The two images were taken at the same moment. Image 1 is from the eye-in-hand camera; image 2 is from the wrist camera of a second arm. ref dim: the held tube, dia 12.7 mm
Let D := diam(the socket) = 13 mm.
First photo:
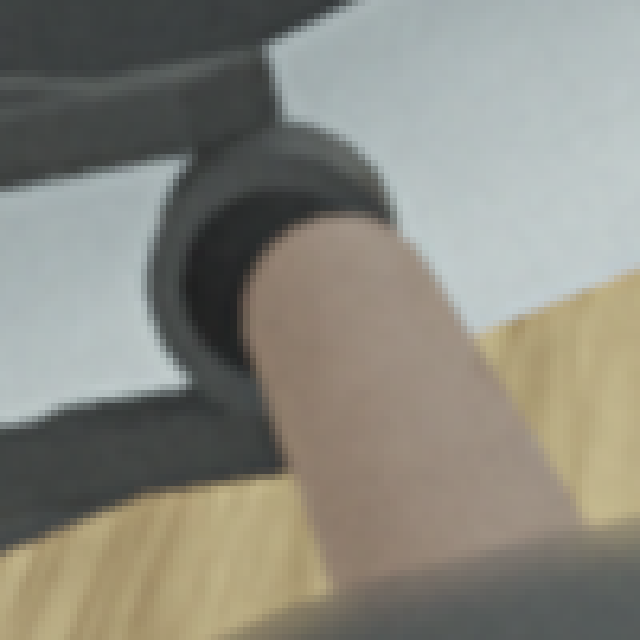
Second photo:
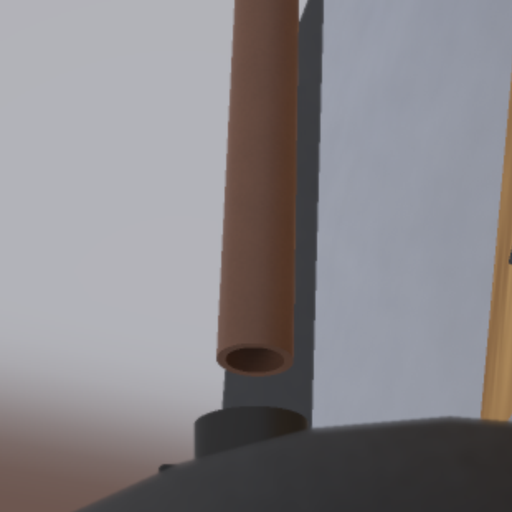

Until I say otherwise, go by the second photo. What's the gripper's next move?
Tilt the held tube's rear end 3° left and 4° closer to the camera, pivoting on its tip. Shift the held tube 0.9 mm left and 4.3 mm closer to the camera. Then push it straight in.
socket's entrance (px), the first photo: (276, 284)
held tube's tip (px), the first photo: (344, 314)
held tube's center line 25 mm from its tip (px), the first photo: (382, 396)
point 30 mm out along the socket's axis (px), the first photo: (274, 352)
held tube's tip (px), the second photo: (254, 360)
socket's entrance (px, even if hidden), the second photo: (250, 424)
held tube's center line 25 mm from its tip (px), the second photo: (259, 231)
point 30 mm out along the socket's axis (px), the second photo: (246, 254)
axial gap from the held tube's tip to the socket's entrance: 12.5 mm
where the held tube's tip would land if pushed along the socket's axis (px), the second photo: (257, 432)
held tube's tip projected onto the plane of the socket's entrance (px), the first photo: (342, 287)

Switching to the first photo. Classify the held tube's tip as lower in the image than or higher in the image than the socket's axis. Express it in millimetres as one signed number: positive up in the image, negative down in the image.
-0.2

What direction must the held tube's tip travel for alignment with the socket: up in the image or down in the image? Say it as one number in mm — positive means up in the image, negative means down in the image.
0.2
